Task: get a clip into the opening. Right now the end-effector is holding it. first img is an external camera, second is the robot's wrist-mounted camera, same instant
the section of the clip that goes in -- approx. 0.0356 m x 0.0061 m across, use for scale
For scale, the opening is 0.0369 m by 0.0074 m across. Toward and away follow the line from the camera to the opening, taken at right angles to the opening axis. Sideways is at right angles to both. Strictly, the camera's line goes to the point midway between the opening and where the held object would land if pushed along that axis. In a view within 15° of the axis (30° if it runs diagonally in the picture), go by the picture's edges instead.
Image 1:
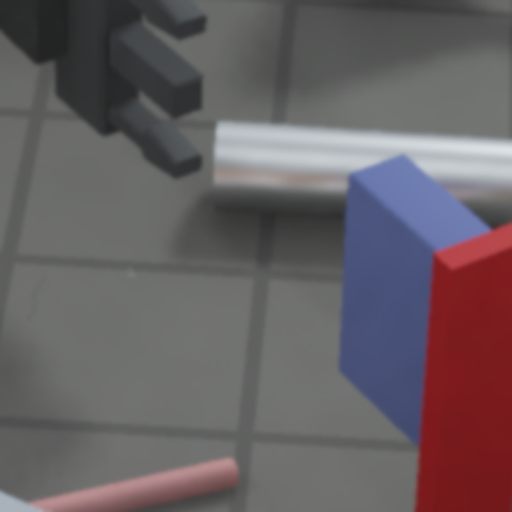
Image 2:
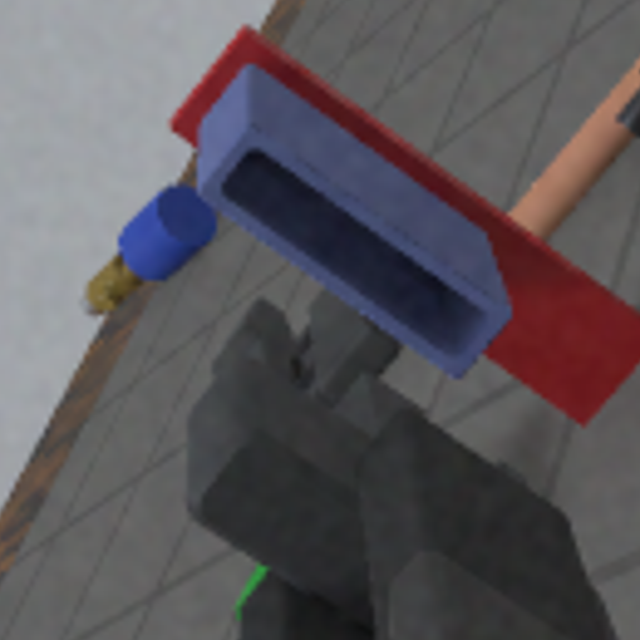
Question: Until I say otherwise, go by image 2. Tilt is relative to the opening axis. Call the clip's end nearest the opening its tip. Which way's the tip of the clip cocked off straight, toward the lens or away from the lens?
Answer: Away
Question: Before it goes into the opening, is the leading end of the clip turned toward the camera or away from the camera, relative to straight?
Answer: away
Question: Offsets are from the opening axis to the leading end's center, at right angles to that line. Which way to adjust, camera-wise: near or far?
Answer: Far.
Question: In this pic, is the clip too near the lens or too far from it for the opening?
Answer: Too near
